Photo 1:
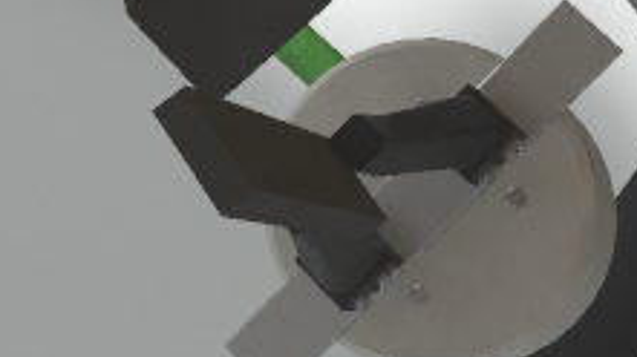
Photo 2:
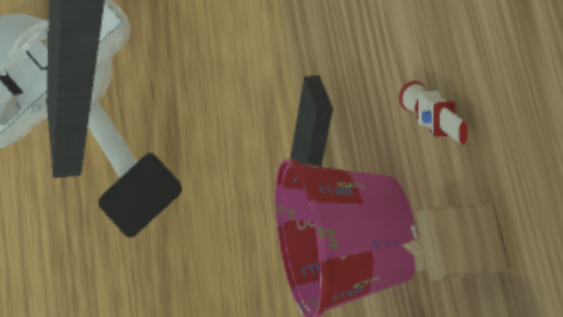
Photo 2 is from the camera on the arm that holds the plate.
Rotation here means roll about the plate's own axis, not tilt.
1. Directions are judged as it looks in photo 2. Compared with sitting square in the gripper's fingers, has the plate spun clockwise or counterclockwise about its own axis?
Counterclockwise
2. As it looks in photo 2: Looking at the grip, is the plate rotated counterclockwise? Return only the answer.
Yes
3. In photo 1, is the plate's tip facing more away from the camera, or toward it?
Toward
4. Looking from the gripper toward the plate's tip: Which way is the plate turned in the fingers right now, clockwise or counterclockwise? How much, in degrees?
9° counterclockwise
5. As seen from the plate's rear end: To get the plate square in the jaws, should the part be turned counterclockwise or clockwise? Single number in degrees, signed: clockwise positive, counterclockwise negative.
9
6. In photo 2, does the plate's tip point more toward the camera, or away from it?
Away
